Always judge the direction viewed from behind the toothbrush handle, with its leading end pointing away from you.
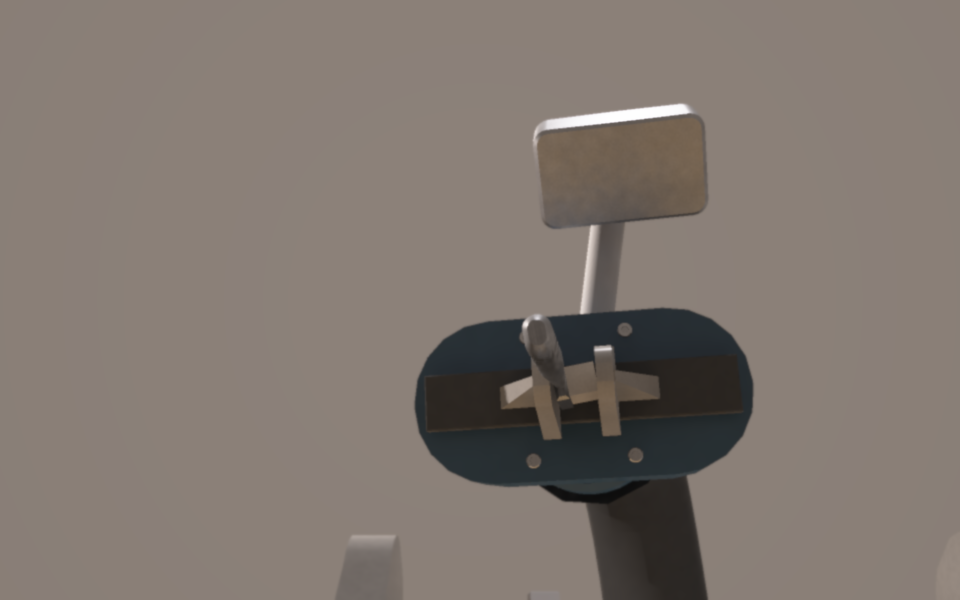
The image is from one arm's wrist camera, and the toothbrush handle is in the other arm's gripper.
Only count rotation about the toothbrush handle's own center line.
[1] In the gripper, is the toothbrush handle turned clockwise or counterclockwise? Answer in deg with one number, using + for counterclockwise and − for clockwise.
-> -7

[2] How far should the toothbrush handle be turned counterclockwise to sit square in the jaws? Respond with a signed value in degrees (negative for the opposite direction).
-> 7
